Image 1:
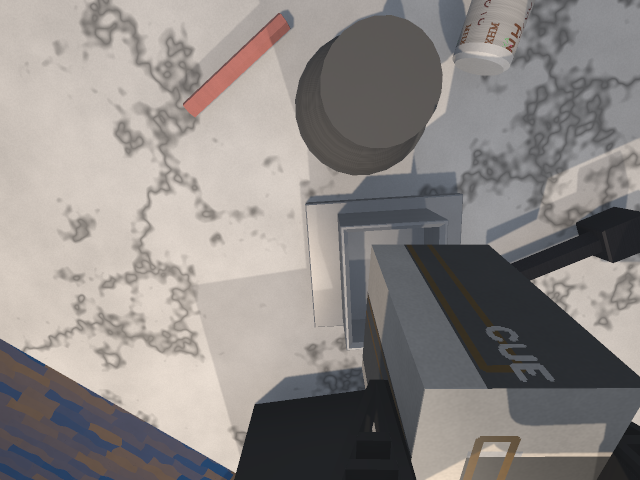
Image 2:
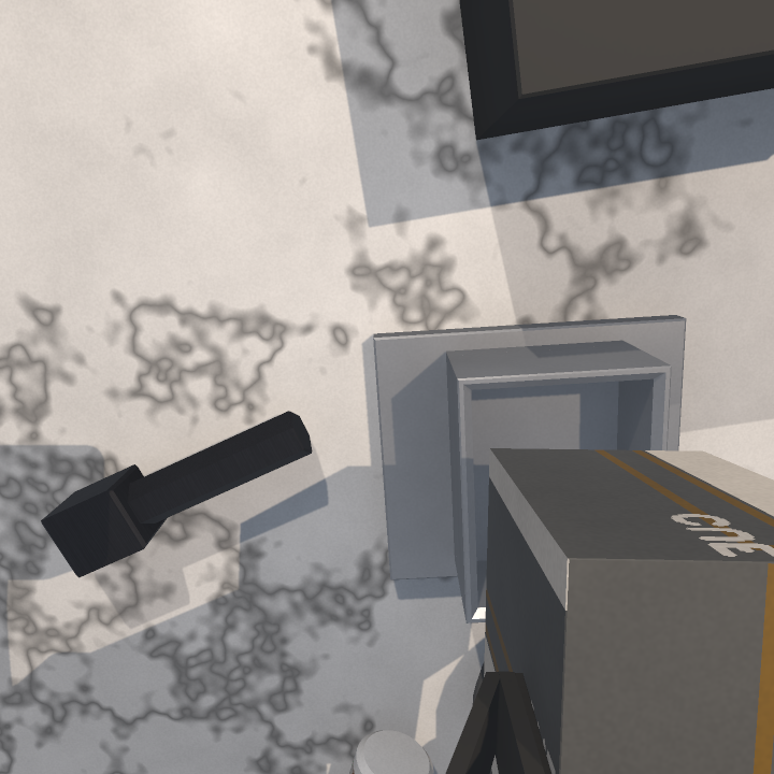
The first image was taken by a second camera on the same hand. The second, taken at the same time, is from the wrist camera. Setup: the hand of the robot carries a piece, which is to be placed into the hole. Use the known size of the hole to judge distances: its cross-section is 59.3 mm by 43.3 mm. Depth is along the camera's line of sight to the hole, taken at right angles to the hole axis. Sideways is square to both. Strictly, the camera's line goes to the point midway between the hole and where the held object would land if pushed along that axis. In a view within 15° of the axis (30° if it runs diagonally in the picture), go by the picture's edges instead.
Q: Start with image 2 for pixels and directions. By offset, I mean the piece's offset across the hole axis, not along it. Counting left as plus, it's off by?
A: 5 mm

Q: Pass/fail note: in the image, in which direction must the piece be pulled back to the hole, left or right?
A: Right

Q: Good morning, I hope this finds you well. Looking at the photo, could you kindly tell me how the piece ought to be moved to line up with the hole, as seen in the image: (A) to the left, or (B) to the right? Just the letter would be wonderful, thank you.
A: B

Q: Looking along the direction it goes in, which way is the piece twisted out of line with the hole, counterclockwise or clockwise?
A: It's twisted 4° clockwise out of line.

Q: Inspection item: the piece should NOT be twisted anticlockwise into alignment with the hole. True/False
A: False

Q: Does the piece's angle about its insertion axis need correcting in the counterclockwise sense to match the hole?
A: Yes.

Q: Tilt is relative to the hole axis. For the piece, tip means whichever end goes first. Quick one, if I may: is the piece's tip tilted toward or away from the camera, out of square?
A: Away

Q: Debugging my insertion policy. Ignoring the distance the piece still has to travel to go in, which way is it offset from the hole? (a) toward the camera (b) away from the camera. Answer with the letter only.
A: b

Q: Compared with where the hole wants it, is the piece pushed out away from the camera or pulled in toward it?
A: Pushed out
